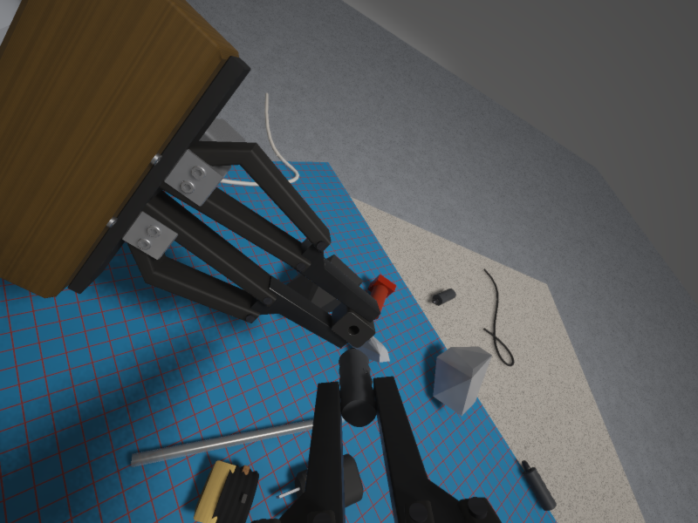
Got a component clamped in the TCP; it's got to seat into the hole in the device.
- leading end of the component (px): (352, 350)
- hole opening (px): (353, 330)
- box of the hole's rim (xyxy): [348, 325, 359, 335]
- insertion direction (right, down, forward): [-0.04, -0.41, 0.91]
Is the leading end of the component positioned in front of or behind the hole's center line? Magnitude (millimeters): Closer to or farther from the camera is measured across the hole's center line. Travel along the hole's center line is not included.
in front, 2.4 mm
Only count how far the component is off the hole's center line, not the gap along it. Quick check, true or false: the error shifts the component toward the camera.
True
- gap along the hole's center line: 19.8 mm
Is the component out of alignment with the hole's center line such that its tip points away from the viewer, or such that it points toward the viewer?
away
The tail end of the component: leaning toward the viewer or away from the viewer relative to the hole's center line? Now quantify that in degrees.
toward, 5°
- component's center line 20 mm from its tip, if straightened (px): (354, 379)
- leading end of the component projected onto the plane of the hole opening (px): (351, 327)
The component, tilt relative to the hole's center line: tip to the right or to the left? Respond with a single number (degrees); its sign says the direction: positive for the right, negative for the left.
-1
